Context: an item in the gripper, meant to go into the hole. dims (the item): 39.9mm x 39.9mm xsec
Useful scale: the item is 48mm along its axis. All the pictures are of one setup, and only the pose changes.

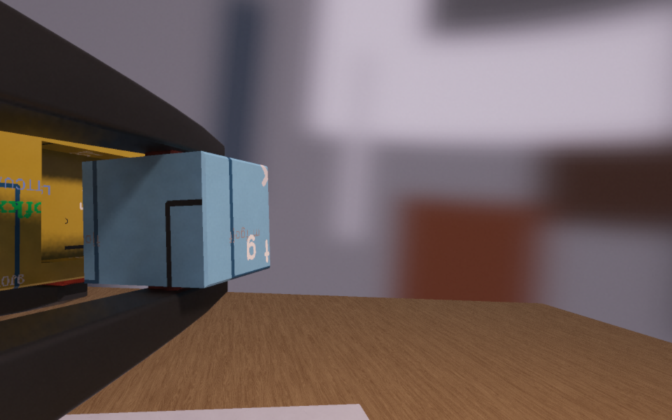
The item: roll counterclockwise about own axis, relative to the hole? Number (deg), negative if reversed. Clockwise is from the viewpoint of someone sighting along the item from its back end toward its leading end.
1
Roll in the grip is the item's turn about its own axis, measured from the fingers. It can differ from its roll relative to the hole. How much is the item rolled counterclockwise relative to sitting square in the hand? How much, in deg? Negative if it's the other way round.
0
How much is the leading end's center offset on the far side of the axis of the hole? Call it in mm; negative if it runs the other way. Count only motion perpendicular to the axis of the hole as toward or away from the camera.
-0.9
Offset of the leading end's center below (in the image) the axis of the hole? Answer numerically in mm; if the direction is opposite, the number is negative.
7.0
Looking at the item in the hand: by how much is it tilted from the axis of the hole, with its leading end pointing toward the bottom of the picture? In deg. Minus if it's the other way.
0
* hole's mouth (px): [97, 204]
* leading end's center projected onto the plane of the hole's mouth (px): [95, 221]

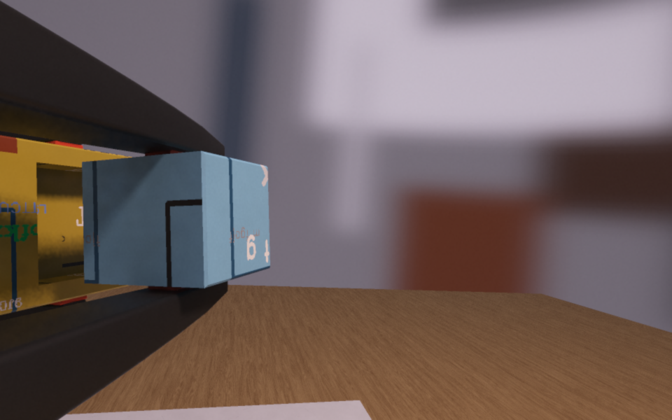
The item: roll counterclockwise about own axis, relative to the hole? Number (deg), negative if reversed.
0
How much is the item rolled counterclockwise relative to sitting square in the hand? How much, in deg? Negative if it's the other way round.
0
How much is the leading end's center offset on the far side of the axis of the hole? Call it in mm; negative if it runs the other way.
0.0
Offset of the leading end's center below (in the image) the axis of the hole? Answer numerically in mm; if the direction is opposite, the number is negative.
0.0
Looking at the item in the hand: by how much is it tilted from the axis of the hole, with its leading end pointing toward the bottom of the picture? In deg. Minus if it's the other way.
0
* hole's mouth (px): [93, 222]
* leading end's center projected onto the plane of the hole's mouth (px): [93, 222]

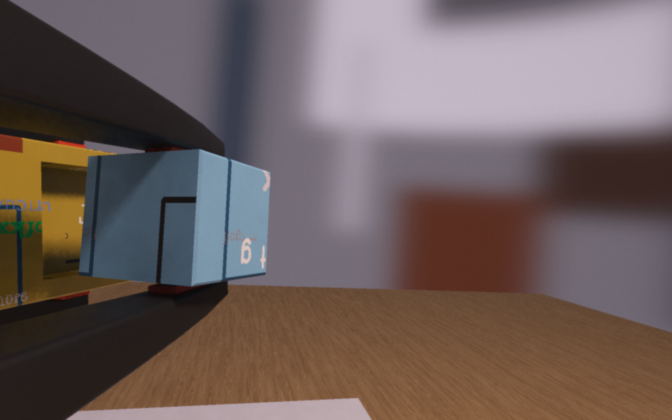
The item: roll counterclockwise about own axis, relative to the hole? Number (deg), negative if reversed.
-4
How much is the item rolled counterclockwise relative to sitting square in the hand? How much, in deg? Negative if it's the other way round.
-4
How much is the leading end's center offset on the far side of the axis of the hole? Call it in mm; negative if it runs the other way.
-2.2
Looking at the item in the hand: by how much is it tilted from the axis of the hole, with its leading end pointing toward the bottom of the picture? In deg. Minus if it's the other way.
-2
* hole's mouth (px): [96, 219]
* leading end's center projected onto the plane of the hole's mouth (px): [91, 219]
